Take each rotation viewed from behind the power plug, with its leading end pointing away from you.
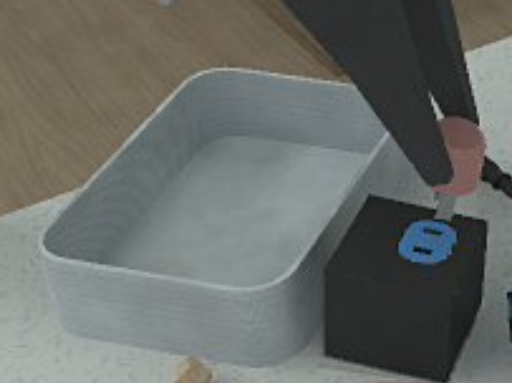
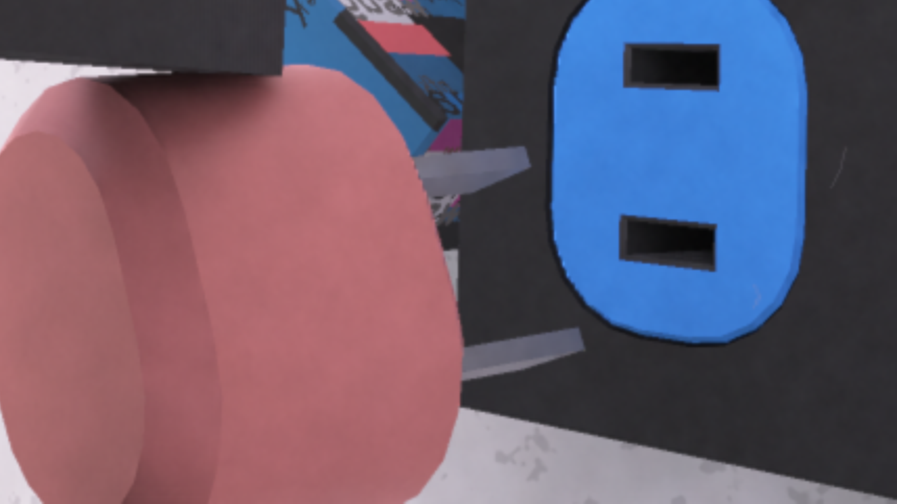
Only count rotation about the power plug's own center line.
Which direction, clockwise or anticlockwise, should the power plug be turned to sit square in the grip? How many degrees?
21° clockwise
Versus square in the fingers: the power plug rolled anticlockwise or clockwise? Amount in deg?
21° anticlockwise
